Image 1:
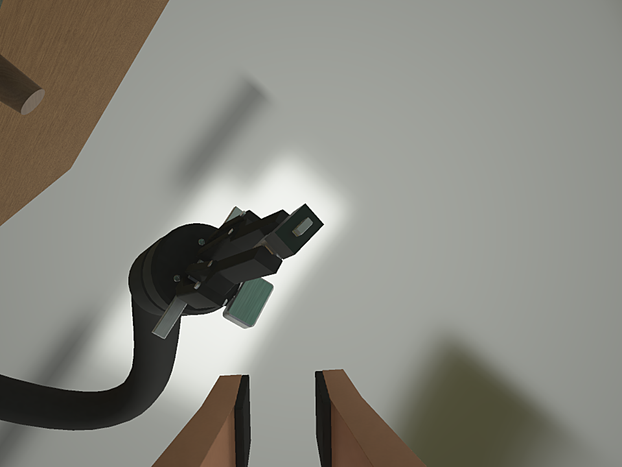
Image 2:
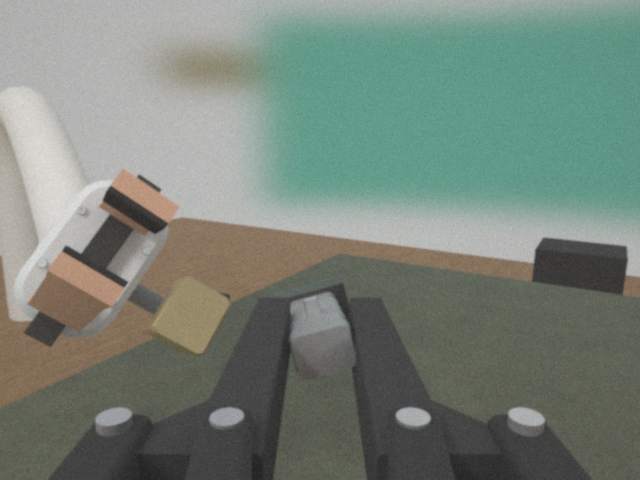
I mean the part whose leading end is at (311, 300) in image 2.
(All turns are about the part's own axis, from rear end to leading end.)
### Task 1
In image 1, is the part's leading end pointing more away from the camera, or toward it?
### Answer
toward

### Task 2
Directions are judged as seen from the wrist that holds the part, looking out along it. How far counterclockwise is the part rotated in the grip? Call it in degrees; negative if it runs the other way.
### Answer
15

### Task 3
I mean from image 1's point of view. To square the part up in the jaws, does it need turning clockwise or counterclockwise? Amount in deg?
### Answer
counterclockwise, 15°

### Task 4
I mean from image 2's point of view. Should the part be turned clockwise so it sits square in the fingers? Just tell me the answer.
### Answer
yes

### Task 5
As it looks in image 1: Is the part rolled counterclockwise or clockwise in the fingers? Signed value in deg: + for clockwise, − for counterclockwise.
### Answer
15
